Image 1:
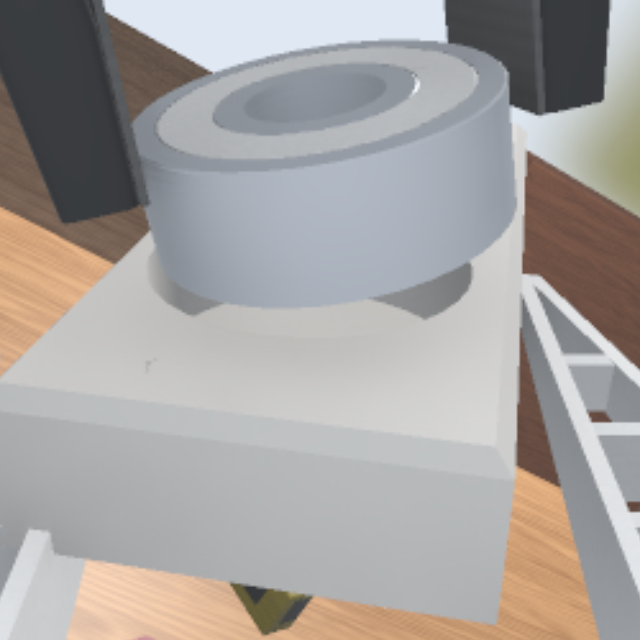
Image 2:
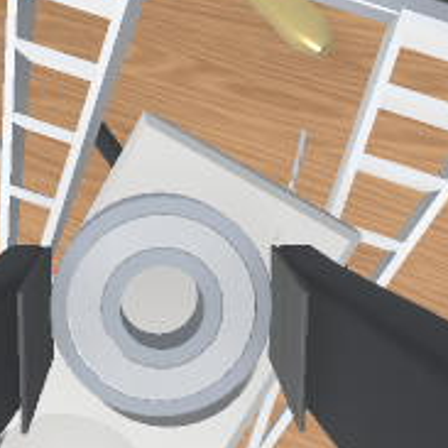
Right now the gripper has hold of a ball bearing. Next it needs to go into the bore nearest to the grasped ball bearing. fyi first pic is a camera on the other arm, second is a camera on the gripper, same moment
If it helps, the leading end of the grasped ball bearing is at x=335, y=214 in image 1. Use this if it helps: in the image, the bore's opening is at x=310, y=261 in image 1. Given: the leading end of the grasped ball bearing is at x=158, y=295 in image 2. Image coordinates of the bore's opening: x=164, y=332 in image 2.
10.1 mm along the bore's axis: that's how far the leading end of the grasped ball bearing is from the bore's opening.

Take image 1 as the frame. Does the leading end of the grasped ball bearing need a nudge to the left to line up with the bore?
yes

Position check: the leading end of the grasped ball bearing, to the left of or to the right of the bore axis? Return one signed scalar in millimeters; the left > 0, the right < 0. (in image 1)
-2.9

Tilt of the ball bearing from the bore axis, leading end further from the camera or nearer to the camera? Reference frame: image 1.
further

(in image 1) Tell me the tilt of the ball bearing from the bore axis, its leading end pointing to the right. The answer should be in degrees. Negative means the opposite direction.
10

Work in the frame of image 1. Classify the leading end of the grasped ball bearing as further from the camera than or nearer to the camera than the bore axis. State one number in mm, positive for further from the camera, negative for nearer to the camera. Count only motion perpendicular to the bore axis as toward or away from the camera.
-9.4
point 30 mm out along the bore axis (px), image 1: x=313, y=24
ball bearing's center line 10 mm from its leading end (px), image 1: x=321, y=133
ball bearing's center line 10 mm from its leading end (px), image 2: x=161, y=304
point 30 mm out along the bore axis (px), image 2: x=142, y=368
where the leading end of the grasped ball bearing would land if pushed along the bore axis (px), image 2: x=165, y=287
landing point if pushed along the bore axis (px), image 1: x=333, y=293
